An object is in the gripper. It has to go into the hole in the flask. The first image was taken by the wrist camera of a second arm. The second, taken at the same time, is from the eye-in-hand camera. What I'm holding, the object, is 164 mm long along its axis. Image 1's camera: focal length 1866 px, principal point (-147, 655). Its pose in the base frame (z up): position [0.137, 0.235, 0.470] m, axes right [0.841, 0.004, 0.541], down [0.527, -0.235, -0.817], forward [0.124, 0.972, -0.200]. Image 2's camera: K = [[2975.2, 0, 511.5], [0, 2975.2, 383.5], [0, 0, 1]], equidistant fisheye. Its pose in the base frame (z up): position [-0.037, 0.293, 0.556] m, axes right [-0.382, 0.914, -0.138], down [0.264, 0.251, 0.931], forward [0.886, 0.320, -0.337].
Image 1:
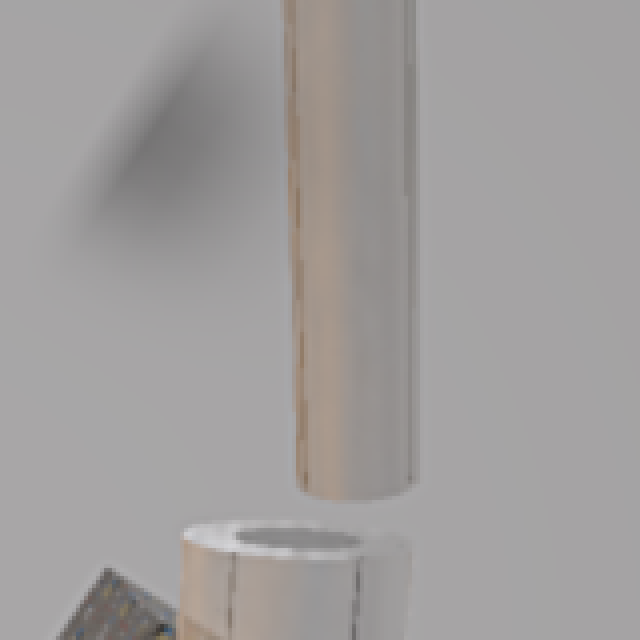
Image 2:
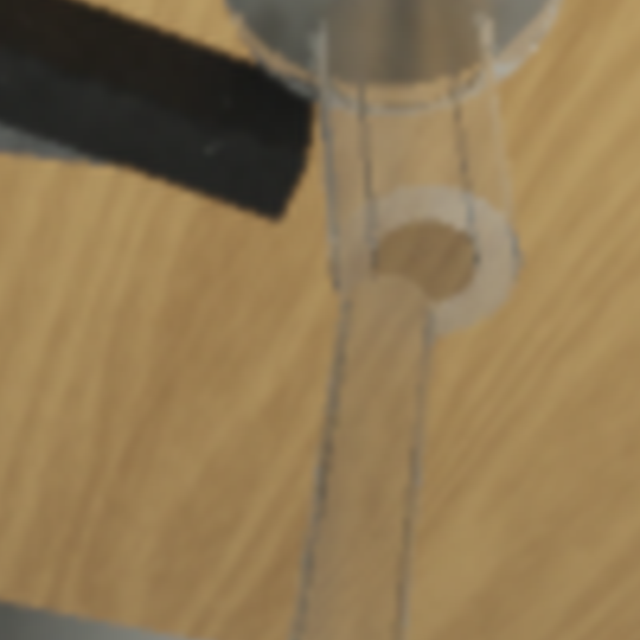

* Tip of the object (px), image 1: (357, 481)
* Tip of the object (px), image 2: (387, 318)

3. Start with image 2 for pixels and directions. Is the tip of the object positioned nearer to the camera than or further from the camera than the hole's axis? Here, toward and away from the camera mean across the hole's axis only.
Further
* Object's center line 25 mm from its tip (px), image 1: (350, 92)
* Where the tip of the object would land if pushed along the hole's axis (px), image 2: (384, 285)

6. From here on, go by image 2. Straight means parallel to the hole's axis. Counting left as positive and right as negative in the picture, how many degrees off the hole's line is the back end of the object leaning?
6°

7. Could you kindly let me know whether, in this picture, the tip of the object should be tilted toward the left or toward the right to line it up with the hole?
The tip should be tilted toward the left.
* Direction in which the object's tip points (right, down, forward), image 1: [0.12, 0.91, 0.40]
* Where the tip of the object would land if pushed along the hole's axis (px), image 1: (352, 544)
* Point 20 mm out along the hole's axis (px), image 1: (316, 236)
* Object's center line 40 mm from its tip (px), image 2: (353, 598)
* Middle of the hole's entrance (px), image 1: (297, 538)
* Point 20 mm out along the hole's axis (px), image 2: (442, 427)

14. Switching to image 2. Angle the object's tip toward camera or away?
toward

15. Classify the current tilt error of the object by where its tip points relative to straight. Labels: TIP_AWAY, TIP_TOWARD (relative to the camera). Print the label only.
TIP_AWAY
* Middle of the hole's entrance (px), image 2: (425, 263)
